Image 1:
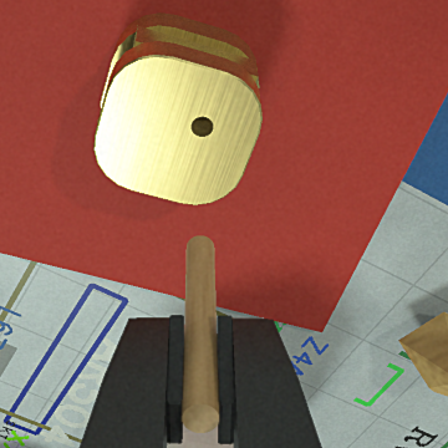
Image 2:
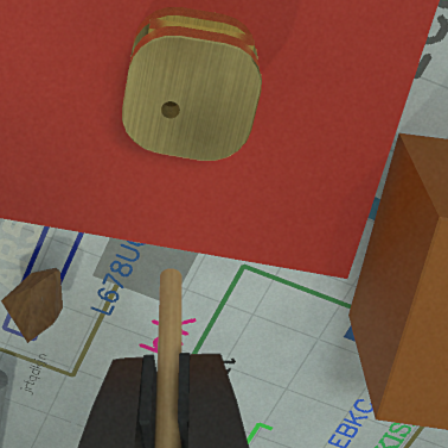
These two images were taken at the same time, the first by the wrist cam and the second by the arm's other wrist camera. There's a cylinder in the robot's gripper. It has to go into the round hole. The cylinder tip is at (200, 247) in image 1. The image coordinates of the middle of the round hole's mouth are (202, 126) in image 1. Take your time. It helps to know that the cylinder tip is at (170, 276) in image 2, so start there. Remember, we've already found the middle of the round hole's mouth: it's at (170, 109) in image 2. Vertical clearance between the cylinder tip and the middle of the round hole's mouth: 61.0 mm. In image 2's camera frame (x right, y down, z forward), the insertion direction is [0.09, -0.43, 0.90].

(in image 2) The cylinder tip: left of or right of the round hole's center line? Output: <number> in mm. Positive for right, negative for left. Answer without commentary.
2

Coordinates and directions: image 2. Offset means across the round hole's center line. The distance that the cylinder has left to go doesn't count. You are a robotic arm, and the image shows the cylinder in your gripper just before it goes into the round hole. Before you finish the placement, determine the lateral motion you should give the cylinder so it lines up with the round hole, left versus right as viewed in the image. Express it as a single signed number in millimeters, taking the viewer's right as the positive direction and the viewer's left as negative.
-2 mm
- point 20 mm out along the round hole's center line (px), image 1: (201, 173)

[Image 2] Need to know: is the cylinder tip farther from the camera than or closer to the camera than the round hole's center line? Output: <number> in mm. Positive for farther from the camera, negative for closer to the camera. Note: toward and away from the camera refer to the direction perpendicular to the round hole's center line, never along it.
10

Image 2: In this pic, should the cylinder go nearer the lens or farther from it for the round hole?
Nearer
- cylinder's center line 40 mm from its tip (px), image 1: (200, 398)
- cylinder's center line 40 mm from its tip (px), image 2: (168, 437)
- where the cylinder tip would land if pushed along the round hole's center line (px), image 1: (201, 84)
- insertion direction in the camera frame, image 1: [0.03, -0.63, 0.78]

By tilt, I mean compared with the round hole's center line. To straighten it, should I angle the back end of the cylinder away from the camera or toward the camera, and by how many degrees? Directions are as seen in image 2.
Toward the camera, 6.7 degrees

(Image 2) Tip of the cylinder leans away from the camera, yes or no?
No
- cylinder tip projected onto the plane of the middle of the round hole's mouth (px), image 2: (175, 143)
